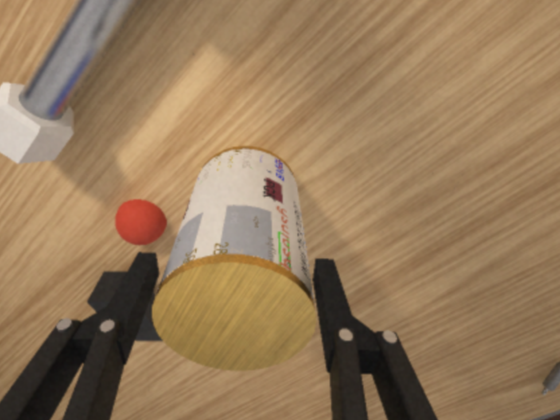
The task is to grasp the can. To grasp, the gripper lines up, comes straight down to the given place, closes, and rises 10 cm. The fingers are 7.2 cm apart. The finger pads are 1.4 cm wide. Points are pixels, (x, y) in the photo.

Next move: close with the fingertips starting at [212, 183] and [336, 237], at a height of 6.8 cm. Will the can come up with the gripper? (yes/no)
no
